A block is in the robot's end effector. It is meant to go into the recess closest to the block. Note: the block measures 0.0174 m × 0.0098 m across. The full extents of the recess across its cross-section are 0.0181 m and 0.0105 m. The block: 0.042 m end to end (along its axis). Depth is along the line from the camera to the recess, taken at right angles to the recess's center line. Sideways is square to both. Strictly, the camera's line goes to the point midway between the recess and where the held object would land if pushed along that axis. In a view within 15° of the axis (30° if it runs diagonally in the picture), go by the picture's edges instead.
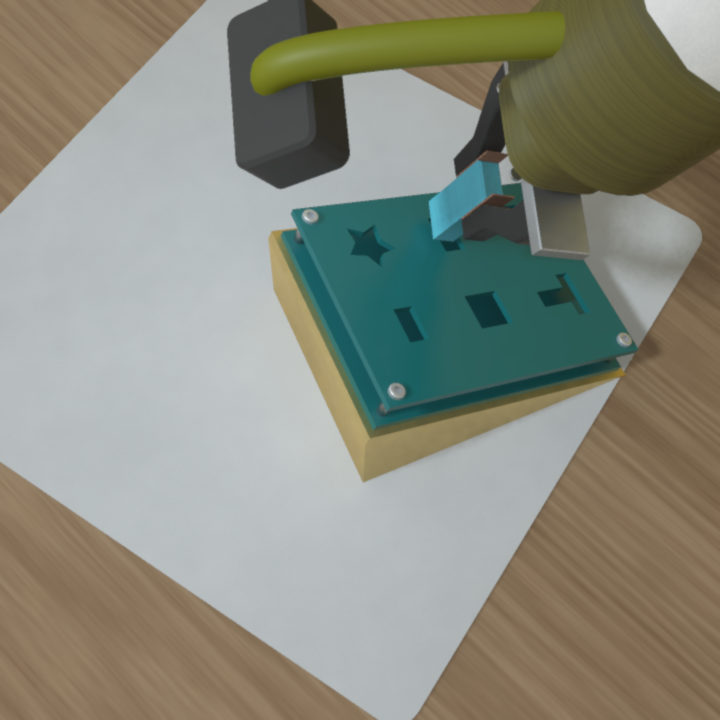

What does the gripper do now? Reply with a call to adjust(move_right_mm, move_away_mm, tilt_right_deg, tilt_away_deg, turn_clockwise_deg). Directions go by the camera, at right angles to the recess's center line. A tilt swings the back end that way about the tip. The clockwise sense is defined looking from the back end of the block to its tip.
adjust(5.1, 0.3, -12, 11, -13)
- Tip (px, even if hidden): [439, 222]
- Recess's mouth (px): [446, 233]
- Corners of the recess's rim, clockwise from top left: [427, 218], [447, 216], [465, 248], [446, 251]
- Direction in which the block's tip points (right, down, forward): [-0.43, 0.29, 0.85]
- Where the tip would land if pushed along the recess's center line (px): [436, 227]
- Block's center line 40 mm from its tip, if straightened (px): [480, 158]
